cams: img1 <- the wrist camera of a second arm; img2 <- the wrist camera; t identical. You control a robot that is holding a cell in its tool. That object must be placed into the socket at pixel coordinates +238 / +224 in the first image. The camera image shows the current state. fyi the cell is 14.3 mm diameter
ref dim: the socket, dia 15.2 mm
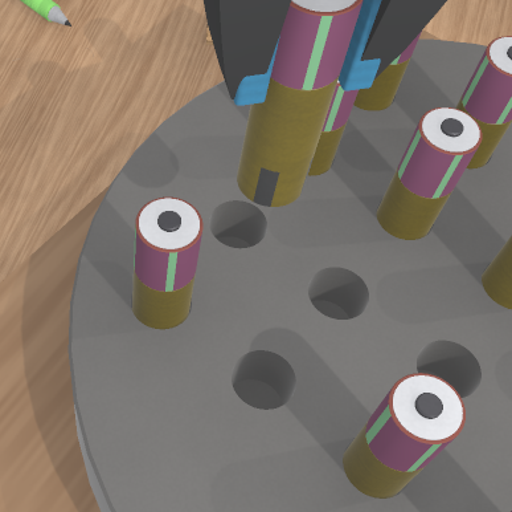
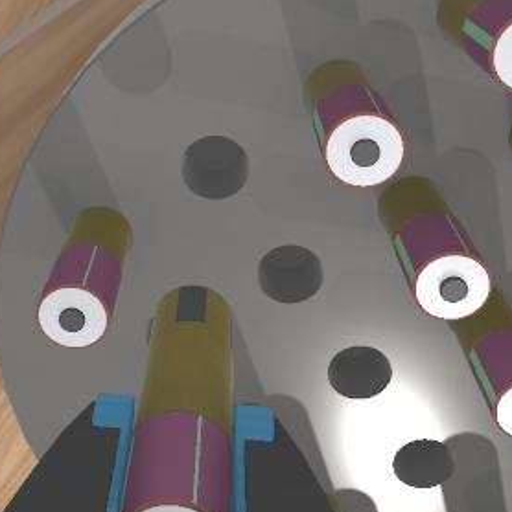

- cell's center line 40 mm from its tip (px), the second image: (178, 485)
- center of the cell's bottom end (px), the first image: (270, 180)
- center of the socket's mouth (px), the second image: (214, 168)
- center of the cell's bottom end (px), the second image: (193, 318)
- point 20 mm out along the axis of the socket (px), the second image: (212, 207)
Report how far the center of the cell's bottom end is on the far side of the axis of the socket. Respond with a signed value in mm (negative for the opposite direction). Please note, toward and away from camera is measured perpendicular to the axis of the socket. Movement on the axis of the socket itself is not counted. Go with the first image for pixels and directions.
-14.0
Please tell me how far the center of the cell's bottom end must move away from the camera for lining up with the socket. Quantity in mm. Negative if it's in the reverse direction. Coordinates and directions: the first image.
14.0
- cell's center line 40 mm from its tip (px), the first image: (308, 32)
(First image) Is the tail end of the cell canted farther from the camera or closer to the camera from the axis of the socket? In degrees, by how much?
0 degrees
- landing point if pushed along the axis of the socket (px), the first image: (245, 272)
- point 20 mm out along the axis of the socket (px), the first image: (249, 175)
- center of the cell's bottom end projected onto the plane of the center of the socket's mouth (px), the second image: (201, 227)
